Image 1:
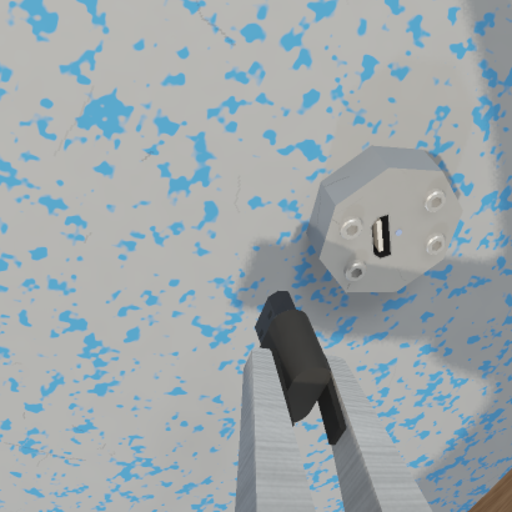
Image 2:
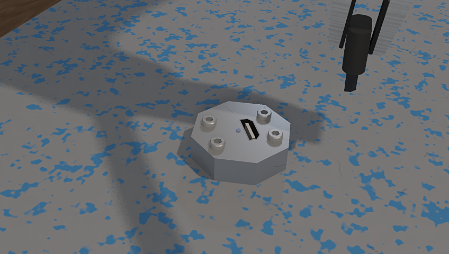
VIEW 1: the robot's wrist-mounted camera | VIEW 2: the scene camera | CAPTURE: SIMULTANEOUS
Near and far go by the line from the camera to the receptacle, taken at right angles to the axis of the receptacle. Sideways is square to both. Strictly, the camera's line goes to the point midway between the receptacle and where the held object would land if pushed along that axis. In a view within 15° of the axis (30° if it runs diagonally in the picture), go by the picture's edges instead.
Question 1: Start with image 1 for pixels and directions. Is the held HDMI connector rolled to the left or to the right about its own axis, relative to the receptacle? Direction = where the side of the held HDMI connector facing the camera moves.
right
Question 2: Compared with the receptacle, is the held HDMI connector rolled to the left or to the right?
right
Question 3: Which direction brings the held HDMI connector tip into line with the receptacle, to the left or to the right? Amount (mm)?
right, 34.2 mm
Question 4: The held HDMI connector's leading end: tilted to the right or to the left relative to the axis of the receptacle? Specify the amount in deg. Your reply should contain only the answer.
0°
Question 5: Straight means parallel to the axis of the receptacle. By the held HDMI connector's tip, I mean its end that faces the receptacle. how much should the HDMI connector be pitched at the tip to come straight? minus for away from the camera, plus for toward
-3°
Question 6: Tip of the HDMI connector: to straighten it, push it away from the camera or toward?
Away
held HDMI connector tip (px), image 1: x=269, y=312
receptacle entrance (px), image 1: x=381, y=237
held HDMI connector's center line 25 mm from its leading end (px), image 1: x=300, y=392
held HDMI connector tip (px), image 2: x=350, y=83
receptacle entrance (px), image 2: x=250, y=128
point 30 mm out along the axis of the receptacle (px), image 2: x=254, y=70
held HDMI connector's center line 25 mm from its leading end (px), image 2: x=359, y=26
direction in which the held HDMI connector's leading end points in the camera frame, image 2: [0.00, 0.82, 0.57]
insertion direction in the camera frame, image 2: [-0.03, 0.80, 0.61]
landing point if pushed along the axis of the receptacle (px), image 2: x=340, y=132
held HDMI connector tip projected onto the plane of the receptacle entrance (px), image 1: x=245, y=249
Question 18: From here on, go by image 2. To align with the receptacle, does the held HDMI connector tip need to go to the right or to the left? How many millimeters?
left, 39.1 mm
